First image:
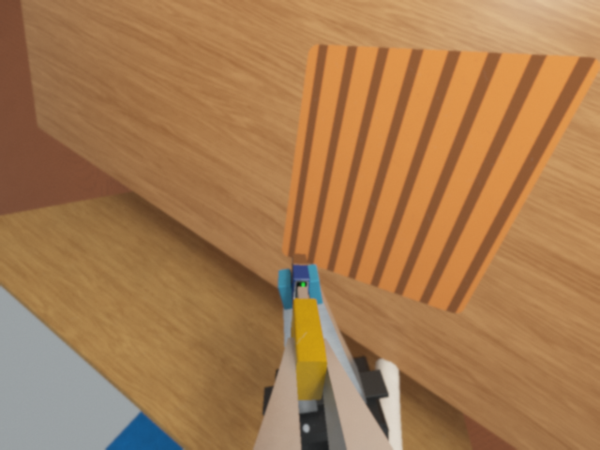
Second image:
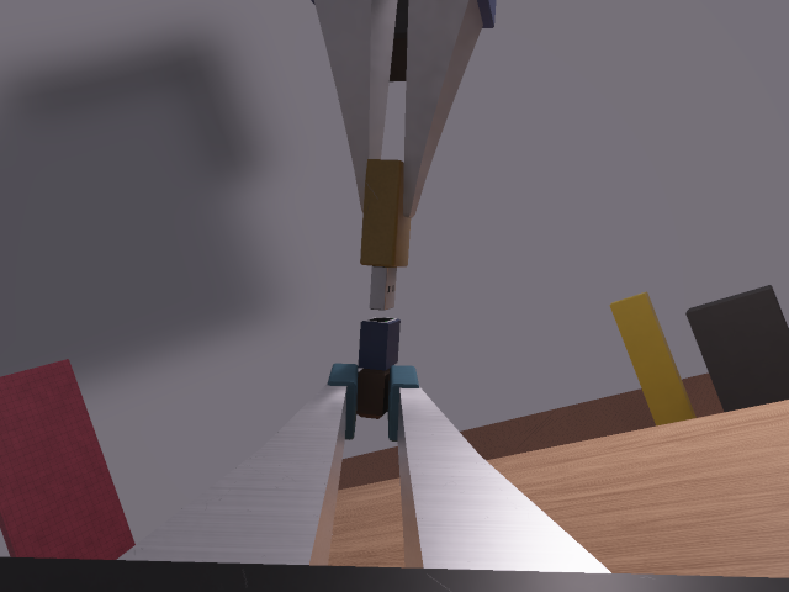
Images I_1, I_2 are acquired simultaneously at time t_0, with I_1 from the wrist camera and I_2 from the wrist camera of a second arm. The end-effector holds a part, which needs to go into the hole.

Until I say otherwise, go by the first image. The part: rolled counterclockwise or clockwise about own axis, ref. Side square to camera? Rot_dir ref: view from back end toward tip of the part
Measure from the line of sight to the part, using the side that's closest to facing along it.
Clockwise

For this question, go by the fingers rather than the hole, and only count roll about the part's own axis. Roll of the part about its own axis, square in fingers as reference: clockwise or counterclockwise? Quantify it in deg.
0°
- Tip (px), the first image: [301, 296]
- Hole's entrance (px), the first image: [300, 292]
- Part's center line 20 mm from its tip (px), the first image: [304, 329]
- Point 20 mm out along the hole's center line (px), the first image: [303, 323]
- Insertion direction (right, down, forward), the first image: [-0.06, -0.37, 0.93]
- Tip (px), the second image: [382, 308]
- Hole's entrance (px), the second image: [381, 319]
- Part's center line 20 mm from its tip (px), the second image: [386, 237]
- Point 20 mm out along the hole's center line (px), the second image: [385, 249]
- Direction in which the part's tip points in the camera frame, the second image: [-0.06, 1.00, 0.06]
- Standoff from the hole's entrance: 3.2 mm
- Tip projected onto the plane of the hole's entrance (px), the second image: [381, 319]
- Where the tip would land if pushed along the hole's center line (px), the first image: [300, 292]
